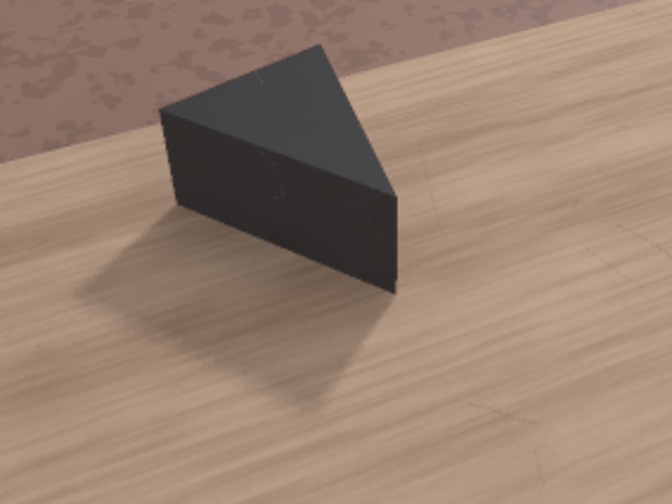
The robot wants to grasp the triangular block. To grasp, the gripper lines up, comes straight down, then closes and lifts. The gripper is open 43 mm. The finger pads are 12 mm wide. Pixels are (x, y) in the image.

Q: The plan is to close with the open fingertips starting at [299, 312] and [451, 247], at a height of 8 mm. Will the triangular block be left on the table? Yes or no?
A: No
